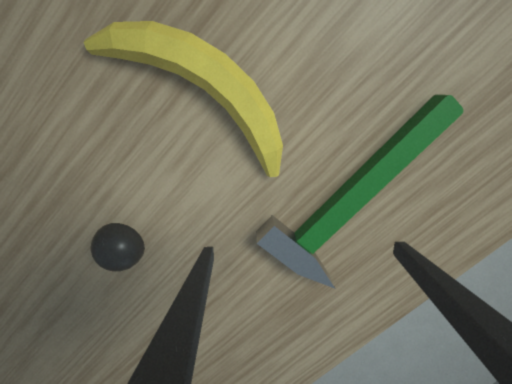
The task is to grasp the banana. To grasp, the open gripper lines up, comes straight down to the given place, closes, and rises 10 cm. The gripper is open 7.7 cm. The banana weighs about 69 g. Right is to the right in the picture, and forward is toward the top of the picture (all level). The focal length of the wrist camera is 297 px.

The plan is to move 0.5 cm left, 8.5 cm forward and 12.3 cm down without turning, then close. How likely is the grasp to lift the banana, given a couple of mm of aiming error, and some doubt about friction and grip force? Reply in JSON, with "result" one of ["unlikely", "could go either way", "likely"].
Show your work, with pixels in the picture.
Open fingertips: (218, 55) and (326, 53)
Their height above the table: 1.0 cm
Way in: a finger hits the banana at (211, 58).
Answer: {"result": "unlikely"}

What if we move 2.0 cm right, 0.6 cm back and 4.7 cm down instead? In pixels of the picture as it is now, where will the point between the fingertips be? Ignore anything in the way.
(323, 216)

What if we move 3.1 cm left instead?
(232, 251)

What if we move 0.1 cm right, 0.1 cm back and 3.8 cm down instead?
(292, 214)

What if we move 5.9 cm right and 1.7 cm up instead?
(466, 271)

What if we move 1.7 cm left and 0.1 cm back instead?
(263, 252)

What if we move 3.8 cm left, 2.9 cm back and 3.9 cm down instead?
(224, 259)

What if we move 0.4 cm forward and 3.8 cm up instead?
(327, 305)

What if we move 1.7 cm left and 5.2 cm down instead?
(259, 203)
